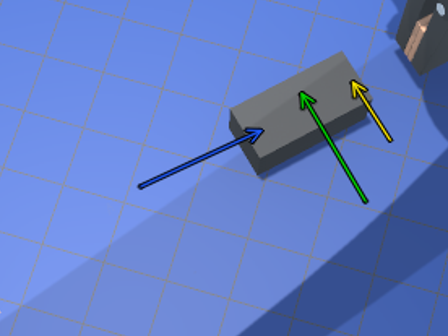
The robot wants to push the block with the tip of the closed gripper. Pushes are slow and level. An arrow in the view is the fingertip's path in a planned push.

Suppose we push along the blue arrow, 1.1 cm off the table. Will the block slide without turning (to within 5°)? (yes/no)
yes
